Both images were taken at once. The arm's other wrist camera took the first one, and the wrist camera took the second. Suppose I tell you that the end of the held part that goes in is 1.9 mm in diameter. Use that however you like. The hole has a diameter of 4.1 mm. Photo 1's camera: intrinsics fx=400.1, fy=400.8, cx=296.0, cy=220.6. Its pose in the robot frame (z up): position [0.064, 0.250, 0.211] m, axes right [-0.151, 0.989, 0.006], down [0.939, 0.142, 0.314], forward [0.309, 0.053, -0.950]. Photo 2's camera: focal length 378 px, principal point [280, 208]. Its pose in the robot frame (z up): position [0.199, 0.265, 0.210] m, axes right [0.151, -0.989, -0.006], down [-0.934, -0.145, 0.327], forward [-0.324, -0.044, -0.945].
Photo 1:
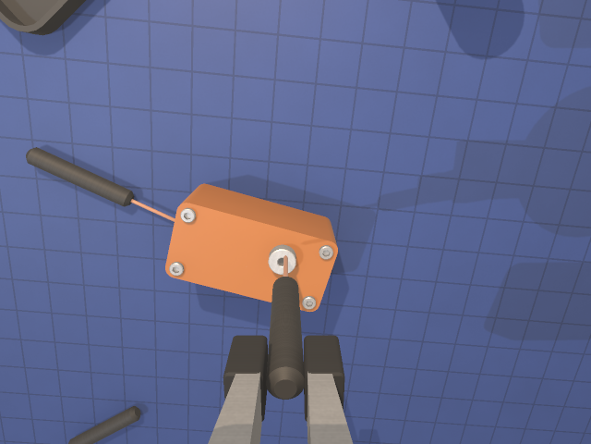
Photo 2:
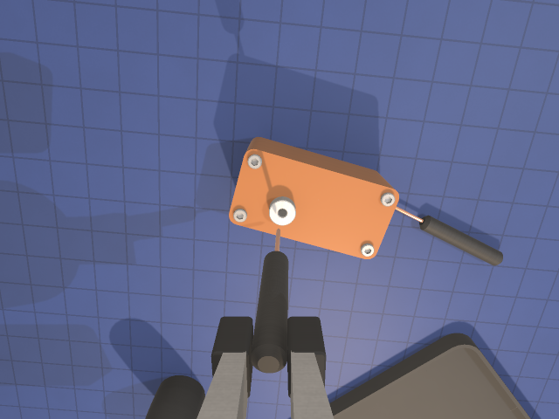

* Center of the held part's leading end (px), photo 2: [278, 228]
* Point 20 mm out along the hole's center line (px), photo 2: [282, 229]

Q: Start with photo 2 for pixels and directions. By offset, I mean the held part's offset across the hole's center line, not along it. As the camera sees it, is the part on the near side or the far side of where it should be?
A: the far side

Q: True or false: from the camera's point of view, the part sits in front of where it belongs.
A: False

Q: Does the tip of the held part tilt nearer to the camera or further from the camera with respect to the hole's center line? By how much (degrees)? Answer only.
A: Nearer, 1°

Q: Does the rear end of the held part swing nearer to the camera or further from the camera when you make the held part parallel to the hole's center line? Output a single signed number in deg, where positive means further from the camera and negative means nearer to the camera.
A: -1
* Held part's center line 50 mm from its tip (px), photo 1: [285, 313]
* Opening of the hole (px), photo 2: [282, 213]
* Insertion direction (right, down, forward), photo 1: [-0.01, -0.31, 0.95]
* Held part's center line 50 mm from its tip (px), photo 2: [274, 287]

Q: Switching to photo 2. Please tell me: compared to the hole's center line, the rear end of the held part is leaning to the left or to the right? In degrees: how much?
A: Left, 1°
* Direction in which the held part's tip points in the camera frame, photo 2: [0.03, -0.35, 0.94]
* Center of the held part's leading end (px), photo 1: [285, 255]
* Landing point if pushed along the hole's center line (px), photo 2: [278, 224]
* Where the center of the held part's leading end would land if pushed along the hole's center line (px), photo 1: [285, 251]
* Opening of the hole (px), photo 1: [282, 262]
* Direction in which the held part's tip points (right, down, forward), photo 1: [-0.03, -0.29, 0.96]
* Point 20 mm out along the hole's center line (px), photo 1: [280, 282]
